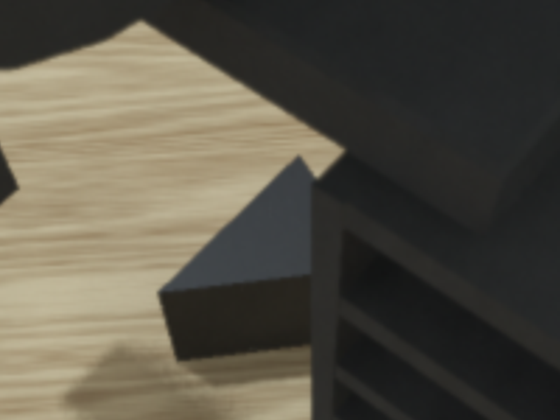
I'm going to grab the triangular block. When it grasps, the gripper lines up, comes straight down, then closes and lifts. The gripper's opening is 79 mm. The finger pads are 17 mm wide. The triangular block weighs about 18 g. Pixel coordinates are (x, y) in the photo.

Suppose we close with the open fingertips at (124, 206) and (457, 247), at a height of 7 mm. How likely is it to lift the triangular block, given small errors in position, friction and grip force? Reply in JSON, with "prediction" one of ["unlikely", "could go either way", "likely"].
{"prediction": "could go either way"}
